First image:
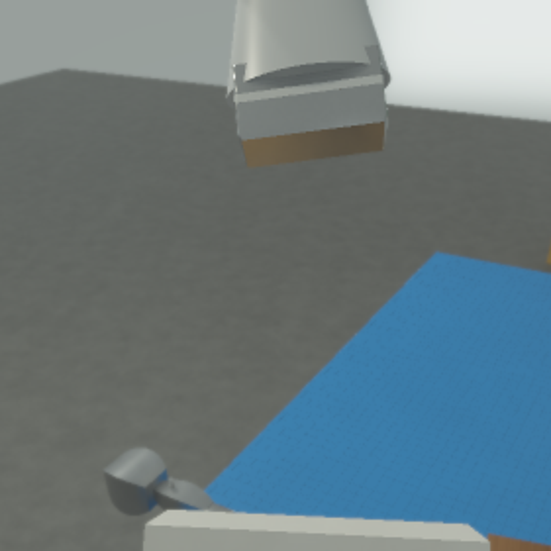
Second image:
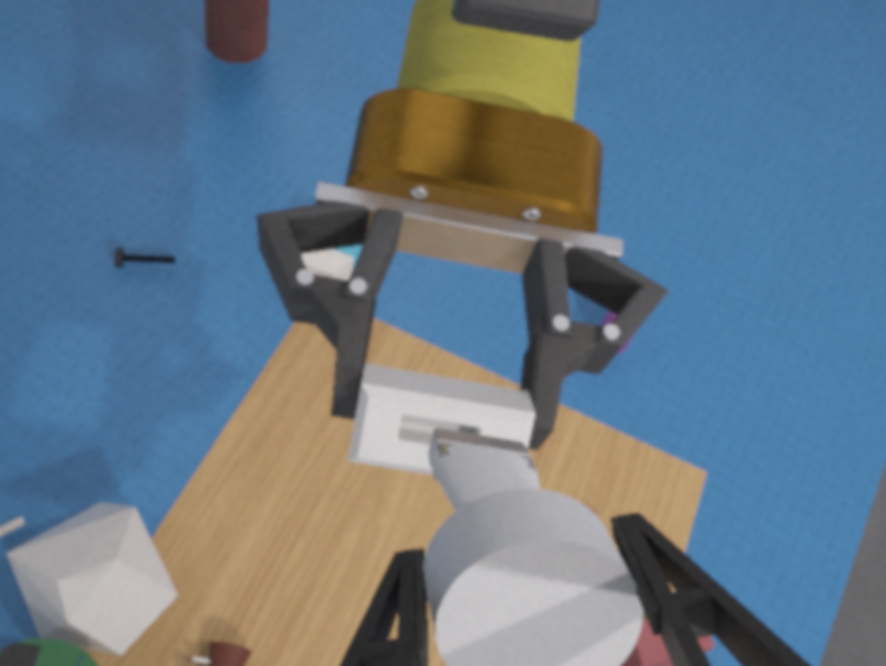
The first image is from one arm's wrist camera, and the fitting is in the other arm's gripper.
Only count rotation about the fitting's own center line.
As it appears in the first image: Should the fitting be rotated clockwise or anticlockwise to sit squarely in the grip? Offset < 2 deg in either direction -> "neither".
clockwise

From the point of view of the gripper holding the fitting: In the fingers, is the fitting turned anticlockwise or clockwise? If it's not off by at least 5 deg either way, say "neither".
clockwise

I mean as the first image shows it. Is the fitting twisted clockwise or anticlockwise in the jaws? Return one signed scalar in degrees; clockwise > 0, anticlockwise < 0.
-23
